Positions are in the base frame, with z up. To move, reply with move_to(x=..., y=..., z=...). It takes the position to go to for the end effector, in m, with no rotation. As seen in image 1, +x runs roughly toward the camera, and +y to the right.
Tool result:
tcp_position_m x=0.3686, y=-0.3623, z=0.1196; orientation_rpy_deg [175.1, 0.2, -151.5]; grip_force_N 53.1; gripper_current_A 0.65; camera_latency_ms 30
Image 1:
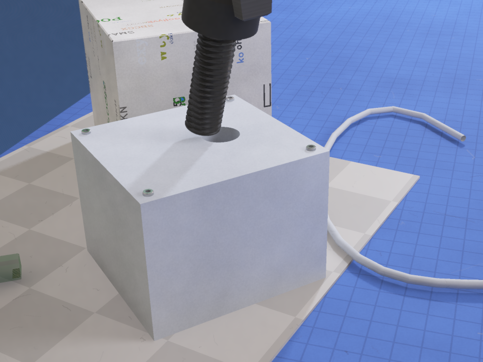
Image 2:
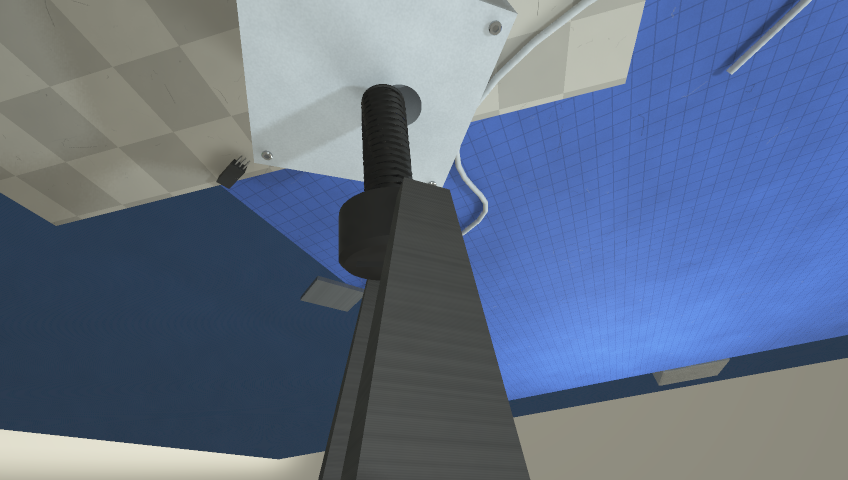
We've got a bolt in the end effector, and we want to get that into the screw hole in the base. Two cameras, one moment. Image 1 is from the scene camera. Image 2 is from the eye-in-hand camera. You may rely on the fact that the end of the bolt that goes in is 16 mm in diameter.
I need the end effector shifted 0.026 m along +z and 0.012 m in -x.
move_to(x=0.3566, y=-0.3623, z=0.1456)

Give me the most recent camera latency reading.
30 ms

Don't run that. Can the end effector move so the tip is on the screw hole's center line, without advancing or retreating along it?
move_to(x=0.3674, y=-0.3549, z=0.1196)
